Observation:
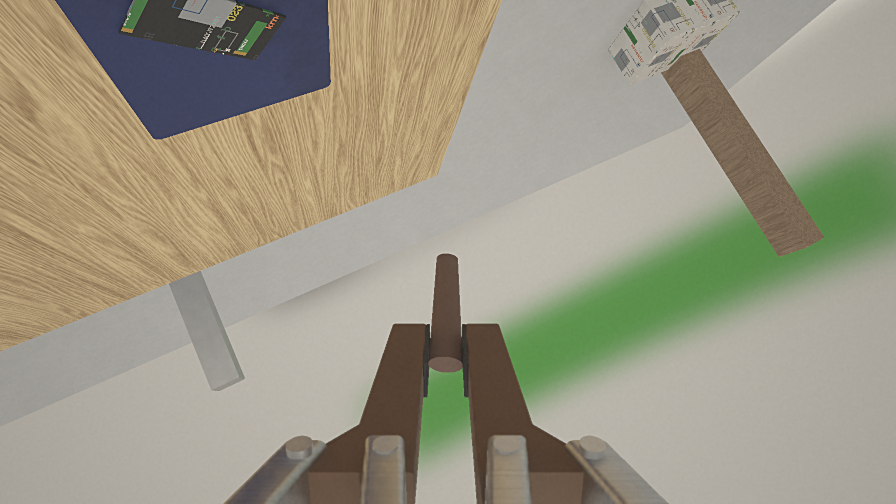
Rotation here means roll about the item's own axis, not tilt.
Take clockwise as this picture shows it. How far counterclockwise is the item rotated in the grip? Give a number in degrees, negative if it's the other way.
-5.2
